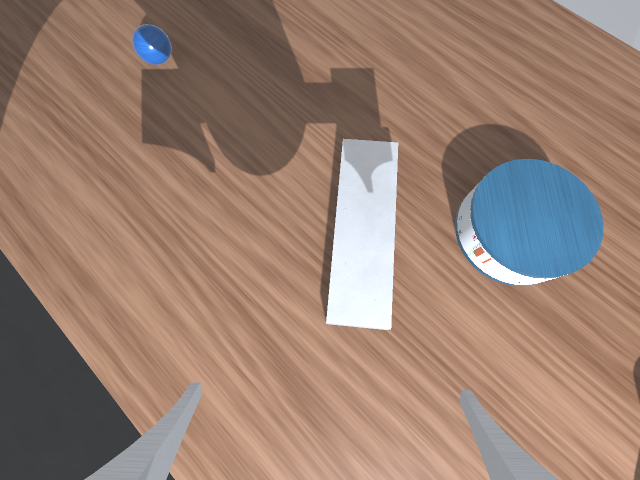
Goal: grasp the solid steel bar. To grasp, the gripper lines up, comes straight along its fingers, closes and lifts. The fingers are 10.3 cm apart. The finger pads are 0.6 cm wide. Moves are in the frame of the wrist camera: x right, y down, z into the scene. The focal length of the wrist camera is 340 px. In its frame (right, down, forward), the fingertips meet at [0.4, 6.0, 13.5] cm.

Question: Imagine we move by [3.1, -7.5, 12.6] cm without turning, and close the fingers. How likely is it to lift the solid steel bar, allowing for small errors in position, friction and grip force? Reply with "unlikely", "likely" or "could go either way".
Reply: likely

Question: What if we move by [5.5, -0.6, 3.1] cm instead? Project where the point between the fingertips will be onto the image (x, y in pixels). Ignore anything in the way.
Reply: [440, 350]

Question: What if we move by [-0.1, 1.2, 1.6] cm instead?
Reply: [325, 402]

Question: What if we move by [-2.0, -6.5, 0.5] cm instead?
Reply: [279, 229]

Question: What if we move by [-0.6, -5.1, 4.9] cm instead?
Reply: [316, 257]
